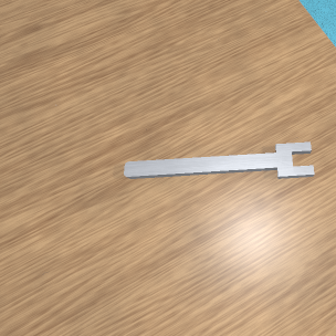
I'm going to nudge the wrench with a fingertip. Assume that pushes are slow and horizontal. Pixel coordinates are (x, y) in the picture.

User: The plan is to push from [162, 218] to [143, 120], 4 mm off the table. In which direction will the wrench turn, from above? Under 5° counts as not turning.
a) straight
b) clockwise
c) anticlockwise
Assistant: b
